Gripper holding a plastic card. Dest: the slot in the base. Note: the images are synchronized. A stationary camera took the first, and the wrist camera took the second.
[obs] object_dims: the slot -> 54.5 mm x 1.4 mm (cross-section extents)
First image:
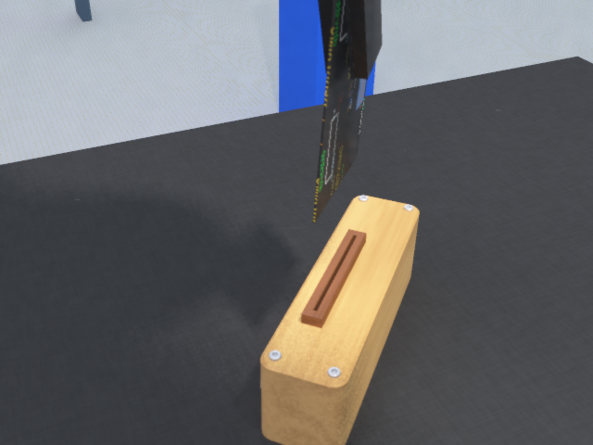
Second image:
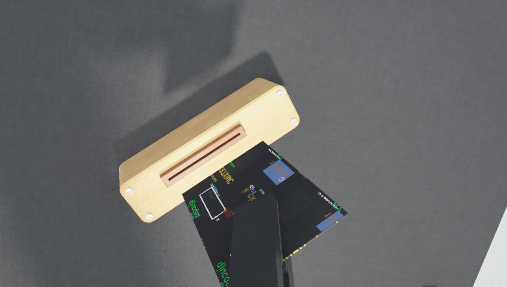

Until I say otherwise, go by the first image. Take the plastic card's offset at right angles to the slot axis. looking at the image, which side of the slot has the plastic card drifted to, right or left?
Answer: left
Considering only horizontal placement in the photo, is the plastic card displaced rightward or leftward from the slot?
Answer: It's displaced leftward.
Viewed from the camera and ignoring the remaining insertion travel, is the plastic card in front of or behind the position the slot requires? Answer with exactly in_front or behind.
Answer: behind
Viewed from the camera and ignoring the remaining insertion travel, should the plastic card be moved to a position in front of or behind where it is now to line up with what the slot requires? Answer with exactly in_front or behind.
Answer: in_front
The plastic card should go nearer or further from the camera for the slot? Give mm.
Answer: Nearer, 5.7 mm.
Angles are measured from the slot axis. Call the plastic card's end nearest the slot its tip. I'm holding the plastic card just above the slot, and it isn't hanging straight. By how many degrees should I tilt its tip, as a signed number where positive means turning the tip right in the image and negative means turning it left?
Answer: 3°
